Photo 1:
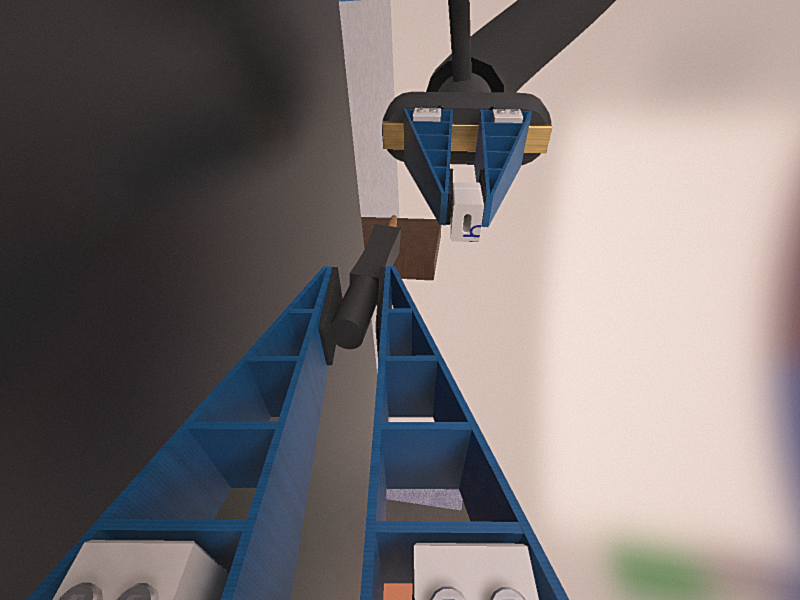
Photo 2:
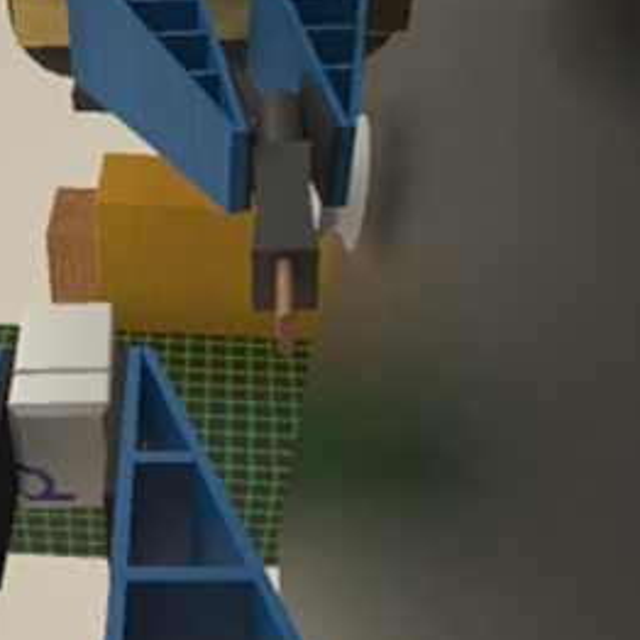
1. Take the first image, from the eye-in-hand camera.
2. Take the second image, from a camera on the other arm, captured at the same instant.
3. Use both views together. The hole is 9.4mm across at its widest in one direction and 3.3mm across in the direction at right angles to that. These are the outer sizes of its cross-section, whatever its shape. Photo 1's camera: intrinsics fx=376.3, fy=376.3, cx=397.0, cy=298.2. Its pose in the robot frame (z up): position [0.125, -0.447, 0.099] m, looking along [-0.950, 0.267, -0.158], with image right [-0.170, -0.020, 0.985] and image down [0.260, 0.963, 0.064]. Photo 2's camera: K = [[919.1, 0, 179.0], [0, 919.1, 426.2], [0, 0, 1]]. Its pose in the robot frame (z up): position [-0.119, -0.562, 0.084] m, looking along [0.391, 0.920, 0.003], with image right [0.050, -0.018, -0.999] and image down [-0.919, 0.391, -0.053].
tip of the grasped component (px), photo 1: (393, 223)
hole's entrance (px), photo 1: (466, 223)
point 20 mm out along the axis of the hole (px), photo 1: (469, 248)
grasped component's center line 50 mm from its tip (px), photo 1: (366, 287)
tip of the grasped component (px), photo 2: (286, 334)
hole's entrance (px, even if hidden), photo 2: (73, 356)
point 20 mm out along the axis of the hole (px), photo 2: (79, 286)
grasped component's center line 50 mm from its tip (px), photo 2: (281, 175)
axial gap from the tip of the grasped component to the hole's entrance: 3.2 mm
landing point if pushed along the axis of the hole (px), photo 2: (289, 347)
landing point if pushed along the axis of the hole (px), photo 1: (394, 219)

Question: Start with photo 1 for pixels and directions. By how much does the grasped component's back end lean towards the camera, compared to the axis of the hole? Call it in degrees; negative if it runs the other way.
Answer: 3

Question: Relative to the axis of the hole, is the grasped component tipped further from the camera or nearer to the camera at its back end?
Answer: nearer

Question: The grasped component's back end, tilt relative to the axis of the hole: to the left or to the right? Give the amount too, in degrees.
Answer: left, 6°

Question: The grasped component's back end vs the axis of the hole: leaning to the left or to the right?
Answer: left

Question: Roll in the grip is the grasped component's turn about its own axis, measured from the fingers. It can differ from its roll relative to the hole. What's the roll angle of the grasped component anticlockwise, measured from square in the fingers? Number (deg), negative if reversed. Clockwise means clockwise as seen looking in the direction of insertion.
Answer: -5

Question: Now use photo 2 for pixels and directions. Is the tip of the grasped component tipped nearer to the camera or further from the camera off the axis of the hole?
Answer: further

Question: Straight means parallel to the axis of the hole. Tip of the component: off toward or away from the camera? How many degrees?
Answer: Away, 3°
